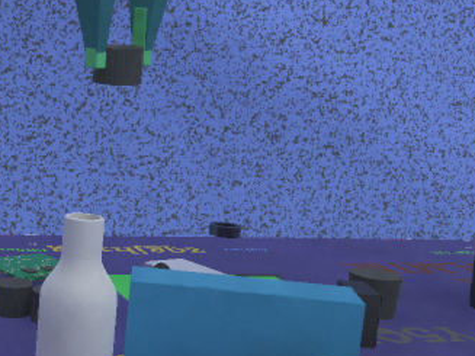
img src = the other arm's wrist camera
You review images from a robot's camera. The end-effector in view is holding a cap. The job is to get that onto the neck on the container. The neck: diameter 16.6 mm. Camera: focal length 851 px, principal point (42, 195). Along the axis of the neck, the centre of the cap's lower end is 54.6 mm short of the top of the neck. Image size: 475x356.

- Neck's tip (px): (84, 216)
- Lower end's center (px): (117, 82)
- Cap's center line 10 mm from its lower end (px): (118, 59)
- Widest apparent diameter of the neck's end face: 40 px
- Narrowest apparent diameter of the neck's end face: 7 px
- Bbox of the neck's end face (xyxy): [64, 212, 104, 220]
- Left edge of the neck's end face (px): (64, 215)
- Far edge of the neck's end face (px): (84, 213)
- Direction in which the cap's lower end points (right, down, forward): [-0.03, 0.96, 0.26]
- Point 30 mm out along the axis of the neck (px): (89, 143)
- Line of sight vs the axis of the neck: 79.9 degrees
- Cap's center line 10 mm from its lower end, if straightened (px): (118, 59)
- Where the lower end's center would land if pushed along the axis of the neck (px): (107, 203)
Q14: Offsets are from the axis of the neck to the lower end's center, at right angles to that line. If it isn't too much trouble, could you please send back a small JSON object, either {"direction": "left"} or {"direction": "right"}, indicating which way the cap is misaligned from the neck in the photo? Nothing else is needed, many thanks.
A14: {"direction": "right"}
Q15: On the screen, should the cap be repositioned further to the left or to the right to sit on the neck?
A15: It should be repositioned further to the left.
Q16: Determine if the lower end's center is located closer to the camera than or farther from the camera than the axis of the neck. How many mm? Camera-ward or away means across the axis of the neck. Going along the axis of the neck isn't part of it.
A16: Can't tell exactly from this view: probably between 31.0 mm farther and 45.0 mm farther. I'd look again from closer, or from another side.
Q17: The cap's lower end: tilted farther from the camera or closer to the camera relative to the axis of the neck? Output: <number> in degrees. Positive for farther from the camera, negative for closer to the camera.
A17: 6.5
